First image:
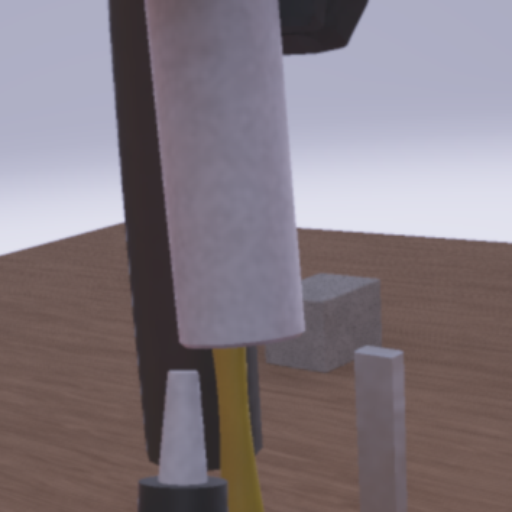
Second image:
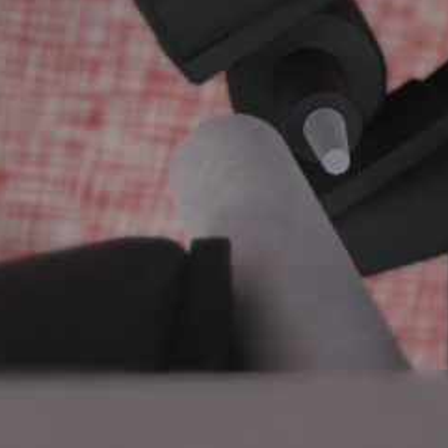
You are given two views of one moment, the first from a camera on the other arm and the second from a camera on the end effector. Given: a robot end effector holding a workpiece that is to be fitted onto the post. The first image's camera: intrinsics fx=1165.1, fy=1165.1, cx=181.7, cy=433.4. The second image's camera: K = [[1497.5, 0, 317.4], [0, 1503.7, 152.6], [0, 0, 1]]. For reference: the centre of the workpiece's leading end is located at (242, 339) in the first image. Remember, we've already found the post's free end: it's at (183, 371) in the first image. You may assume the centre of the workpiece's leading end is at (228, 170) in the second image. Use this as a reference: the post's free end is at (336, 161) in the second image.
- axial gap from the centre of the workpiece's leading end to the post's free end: 2 mm

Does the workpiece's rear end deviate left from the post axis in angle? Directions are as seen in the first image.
yes
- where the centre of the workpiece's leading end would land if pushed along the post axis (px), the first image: (242, 366)
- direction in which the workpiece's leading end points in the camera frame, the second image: [-0.24, -0.39, 0.89]

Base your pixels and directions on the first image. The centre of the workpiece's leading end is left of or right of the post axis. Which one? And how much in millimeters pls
right, 4 mm

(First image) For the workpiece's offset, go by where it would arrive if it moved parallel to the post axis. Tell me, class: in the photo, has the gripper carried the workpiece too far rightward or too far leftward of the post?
It has carried it too far rightward.

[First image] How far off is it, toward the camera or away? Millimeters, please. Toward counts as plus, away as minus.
-7 mm

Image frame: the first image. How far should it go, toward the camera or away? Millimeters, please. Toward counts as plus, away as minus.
+7 mm

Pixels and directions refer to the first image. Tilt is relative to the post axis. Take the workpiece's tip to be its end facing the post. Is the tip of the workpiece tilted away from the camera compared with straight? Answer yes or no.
yes
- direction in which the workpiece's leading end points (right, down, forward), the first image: [0.10, 0.98, 0.19]
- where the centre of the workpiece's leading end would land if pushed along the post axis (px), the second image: (227, 160)
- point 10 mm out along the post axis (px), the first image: (183, 217)
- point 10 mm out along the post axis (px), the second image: (355, 214)

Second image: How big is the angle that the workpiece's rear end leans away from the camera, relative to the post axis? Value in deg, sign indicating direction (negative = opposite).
4.5
